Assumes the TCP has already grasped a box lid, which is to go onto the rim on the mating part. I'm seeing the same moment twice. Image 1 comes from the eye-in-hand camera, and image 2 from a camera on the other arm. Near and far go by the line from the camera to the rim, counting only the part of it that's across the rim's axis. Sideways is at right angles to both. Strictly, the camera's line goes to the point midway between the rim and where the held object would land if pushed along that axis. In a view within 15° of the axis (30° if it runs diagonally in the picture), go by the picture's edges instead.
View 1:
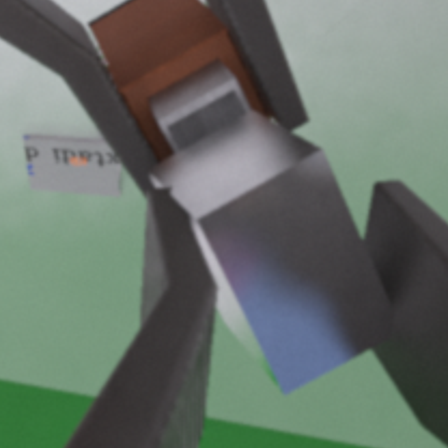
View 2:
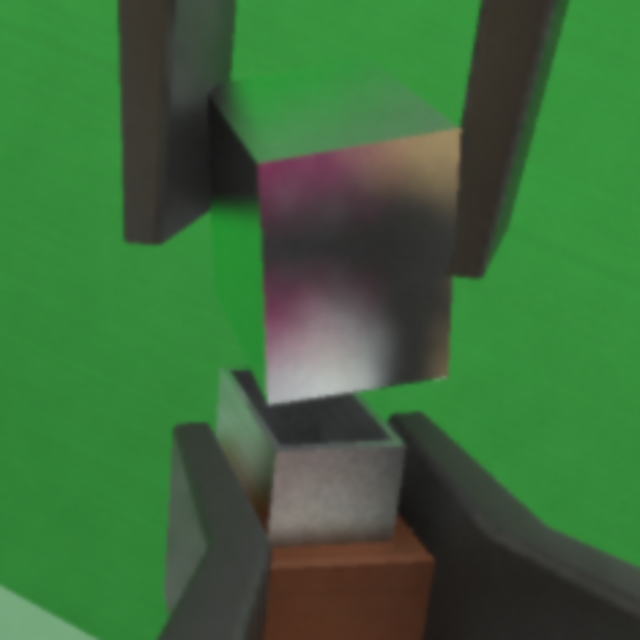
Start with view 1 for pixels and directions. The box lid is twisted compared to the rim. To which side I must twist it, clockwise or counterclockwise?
Counterclockwise
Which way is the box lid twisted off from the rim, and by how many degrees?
Clockwise, 2.4°
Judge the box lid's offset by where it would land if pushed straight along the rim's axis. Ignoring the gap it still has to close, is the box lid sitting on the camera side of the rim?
No
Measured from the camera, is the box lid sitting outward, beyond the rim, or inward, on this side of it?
Outward
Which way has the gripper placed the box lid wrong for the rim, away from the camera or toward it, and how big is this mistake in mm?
Away from the camera, 6.5 mm.
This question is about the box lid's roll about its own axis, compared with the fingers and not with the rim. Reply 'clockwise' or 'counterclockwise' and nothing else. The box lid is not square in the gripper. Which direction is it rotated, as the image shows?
counterclockwise
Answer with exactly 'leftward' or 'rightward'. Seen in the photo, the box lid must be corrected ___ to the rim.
rightward
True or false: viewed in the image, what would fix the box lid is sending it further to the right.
True
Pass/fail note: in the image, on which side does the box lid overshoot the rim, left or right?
Left
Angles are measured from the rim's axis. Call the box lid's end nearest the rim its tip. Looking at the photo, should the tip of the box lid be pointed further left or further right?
It should be pointed further right.
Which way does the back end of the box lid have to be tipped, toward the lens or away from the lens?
Away from the lens
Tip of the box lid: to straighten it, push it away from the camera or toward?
Toward
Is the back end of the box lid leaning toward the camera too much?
Yes
